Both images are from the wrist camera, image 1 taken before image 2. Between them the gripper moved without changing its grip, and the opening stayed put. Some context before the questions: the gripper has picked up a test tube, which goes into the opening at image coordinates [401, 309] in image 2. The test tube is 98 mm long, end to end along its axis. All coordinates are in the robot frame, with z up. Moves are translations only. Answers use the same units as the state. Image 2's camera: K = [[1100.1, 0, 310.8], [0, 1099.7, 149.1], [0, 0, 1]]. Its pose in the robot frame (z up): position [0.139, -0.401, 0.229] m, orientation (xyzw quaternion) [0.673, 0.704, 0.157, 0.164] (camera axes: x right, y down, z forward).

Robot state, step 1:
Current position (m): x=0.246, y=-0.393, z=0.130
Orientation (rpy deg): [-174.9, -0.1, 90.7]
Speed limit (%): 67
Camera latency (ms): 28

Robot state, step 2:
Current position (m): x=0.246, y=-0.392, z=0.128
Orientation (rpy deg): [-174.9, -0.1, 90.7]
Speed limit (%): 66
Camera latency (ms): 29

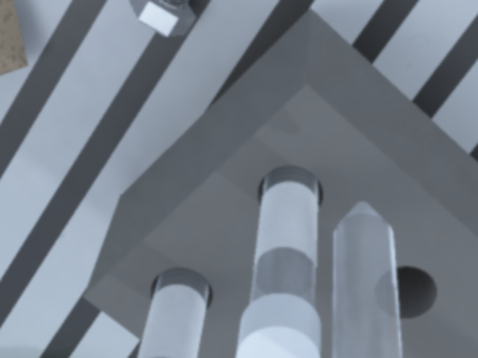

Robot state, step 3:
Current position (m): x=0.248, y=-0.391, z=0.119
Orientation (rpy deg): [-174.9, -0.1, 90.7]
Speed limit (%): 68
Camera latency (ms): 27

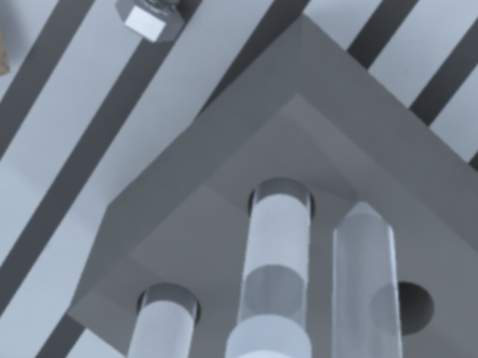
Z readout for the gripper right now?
0.119
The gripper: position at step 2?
x=0.246, y=-0.392, z=0.128
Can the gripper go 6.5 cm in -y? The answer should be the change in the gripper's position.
x=0.000, y=-0.065, z=0.000
